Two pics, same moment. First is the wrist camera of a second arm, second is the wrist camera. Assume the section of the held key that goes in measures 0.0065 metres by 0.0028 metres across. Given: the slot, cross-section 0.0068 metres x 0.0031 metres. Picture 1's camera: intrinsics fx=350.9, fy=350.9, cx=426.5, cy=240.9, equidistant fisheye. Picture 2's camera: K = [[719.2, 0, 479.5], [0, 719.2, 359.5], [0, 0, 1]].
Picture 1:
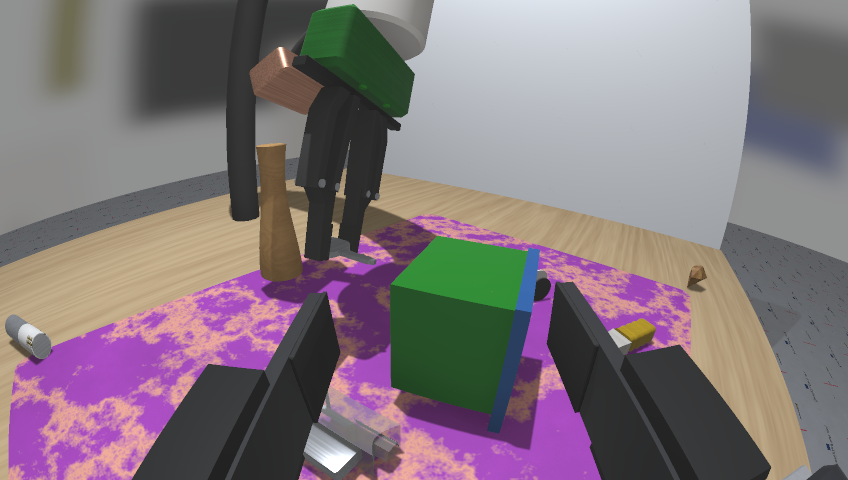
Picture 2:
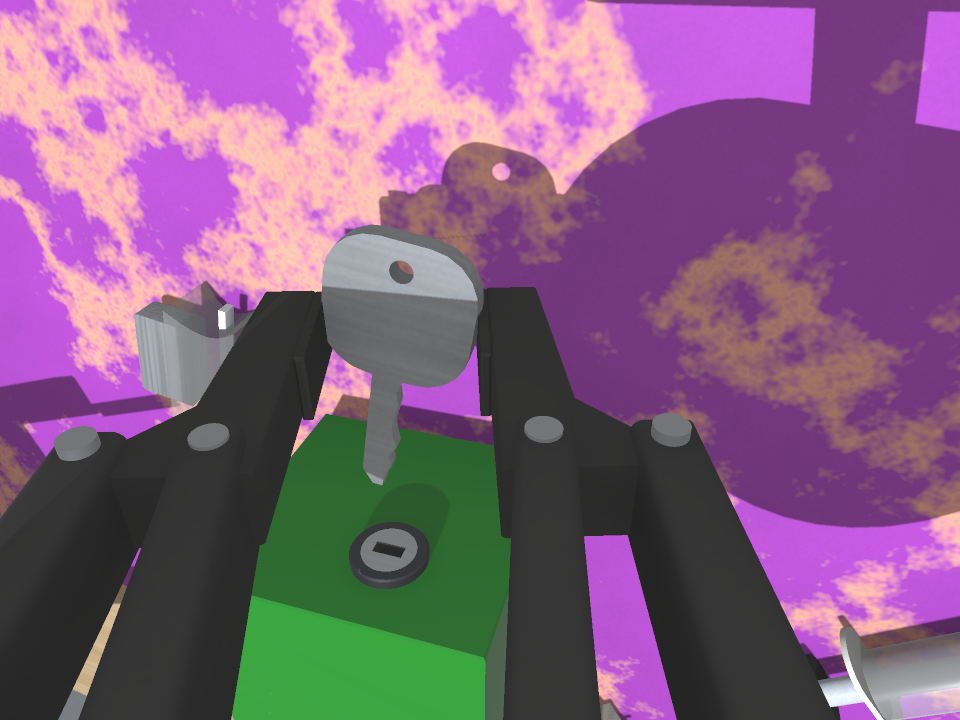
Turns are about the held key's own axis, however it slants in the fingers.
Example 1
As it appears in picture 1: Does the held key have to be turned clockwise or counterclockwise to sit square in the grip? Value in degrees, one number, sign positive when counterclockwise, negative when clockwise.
-16

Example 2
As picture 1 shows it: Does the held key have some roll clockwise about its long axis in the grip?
No

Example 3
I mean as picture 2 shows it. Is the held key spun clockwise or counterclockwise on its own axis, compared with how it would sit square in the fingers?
Clockwise

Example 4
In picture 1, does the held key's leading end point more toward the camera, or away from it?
Toward

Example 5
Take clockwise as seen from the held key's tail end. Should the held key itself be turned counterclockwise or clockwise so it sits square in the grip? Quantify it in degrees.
16° counterclockwise
